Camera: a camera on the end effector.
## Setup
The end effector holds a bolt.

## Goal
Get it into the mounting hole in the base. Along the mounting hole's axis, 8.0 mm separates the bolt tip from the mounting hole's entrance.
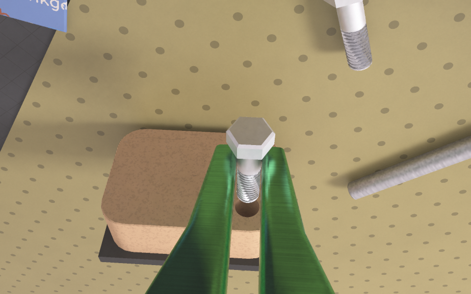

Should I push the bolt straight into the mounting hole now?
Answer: Yes. It's lined up and straight, so slide it straight in.
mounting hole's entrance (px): (247, 206)
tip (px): (247, 193)
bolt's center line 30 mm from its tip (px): (250, 136)
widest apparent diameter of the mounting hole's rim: 24 px
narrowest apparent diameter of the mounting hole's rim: 21 px
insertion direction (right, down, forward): [-0.01, 0.64, 0.77]
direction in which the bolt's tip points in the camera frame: [0.00, 0.64, 0.76]
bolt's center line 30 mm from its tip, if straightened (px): (250, 136)
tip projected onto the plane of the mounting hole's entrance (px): (247, 206)
